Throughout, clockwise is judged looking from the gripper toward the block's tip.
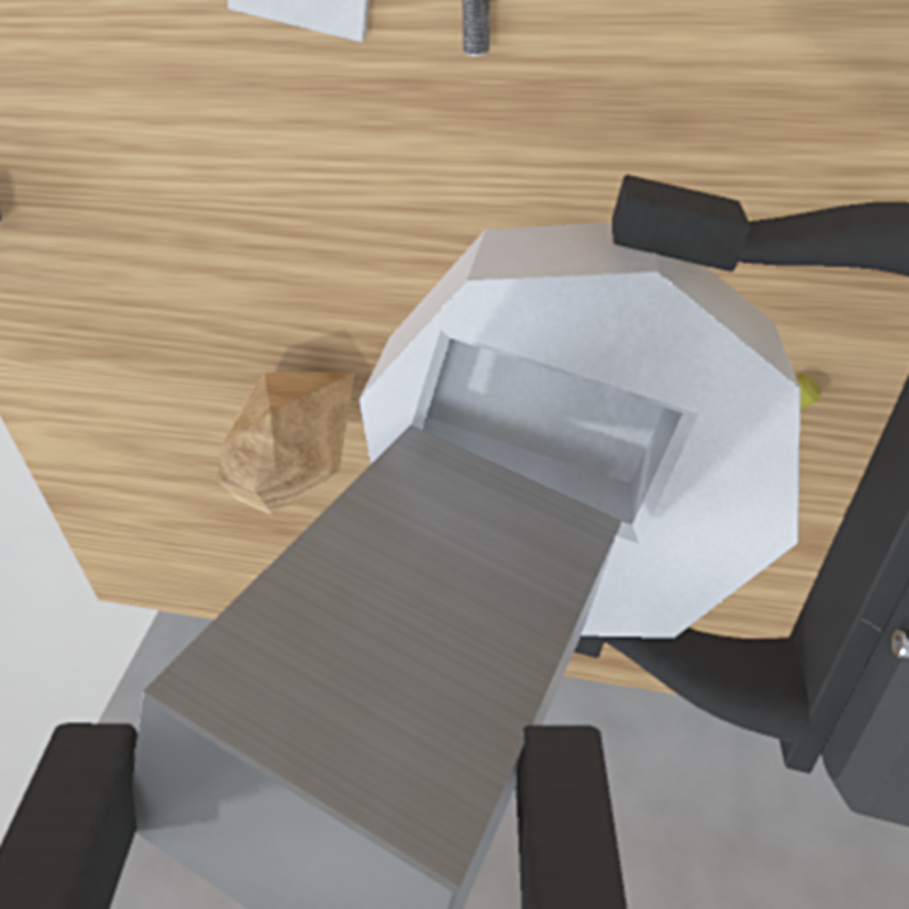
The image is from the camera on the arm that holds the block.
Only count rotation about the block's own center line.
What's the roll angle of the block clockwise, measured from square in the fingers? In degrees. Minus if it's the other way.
13

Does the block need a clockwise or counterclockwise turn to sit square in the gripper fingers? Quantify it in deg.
counterclockwise, 13°
